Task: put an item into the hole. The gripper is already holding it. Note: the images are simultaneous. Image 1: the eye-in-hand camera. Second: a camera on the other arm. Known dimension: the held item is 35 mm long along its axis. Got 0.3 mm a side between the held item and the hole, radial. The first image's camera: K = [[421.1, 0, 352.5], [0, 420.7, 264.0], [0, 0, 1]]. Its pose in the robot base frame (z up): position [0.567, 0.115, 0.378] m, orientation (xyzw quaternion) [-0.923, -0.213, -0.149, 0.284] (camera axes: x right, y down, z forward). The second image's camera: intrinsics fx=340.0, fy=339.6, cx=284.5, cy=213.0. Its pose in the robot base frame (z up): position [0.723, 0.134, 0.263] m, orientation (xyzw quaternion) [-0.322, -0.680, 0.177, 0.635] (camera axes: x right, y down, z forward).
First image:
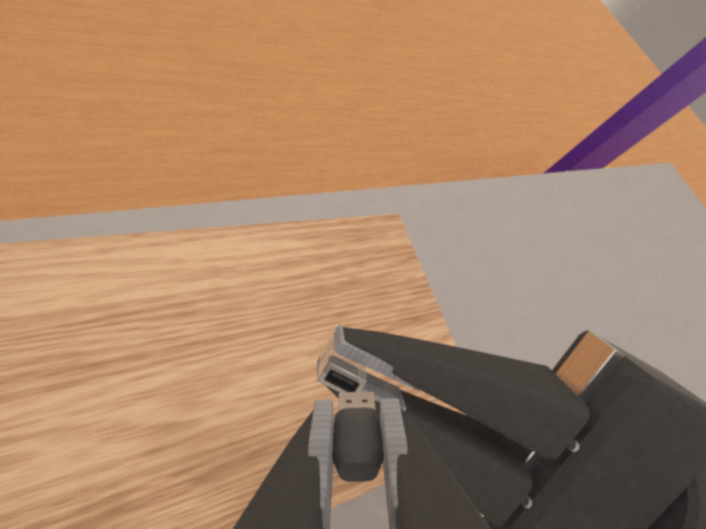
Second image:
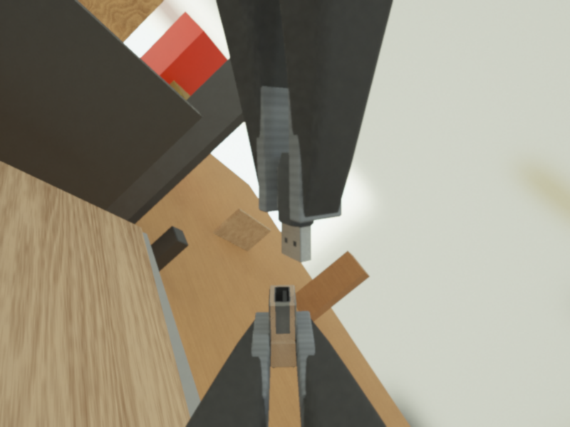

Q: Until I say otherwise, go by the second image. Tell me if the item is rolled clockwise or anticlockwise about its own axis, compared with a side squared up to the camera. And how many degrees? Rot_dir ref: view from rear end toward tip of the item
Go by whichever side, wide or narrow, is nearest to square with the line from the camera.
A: 34° anticlockwise
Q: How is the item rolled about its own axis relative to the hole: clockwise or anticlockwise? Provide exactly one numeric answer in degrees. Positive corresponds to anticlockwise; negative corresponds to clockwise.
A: +31
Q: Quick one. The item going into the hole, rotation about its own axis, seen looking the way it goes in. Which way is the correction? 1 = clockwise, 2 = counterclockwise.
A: 1
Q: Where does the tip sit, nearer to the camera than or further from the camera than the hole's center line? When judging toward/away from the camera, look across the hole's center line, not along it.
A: Nearer
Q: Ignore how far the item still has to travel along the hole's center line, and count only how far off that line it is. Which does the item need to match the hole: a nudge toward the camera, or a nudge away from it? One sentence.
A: It needs a nudge away from the camera.
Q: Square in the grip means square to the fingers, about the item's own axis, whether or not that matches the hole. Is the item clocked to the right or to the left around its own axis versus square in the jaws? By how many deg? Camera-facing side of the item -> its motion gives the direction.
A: 0°
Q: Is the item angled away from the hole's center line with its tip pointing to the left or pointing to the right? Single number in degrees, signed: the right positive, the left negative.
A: 0
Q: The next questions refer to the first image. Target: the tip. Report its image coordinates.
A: (356, 397)
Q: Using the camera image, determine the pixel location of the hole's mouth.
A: (341, 381)
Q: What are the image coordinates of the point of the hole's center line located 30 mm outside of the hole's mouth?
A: (340, 431)
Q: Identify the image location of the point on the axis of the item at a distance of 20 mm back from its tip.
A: (357, 434)
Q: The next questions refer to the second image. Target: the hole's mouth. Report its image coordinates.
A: (282, 294)
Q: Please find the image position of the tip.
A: (296, 257)
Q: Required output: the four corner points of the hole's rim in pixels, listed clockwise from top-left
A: (275, 287), (288, 286), (289, 301), (274, 302)
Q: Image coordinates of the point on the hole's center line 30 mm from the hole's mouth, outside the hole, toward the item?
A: (280, 212)
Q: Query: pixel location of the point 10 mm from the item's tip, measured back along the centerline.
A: (295, 228)
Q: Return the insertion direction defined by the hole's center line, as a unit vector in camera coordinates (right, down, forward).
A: [0.02, 0.98, 0.19]
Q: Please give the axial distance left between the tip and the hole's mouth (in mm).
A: 14.9
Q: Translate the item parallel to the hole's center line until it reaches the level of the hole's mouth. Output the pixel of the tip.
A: (296, 297)
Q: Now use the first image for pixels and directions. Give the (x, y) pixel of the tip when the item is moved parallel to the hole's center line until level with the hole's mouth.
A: (356, 375)
